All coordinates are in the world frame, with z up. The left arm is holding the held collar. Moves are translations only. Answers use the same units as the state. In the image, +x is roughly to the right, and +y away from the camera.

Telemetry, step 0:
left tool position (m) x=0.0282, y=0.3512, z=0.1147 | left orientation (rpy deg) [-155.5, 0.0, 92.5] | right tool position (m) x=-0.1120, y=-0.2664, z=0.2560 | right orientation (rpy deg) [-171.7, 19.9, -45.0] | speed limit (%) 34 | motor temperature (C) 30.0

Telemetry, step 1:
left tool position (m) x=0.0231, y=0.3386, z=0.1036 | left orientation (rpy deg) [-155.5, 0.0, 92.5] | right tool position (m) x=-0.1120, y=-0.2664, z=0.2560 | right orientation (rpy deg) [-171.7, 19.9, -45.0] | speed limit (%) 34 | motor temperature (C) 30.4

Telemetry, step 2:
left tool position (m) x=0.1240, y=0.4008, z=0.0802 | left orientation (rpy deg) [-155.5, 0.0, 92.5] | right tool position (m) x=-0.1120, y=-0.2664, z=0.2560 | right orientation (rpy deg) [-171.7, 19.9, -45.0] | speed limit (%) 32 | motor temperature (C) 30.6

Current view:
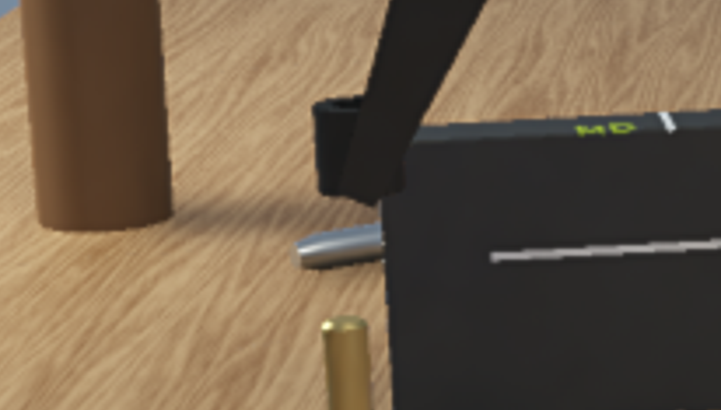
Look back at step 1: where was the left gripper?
x=0.0231, y=0.3386, z=0.1036

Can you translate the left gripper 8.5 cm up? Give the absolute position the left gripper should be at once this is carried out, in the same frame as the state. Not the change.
x=0.1240, y=0.4008, z=0.1652
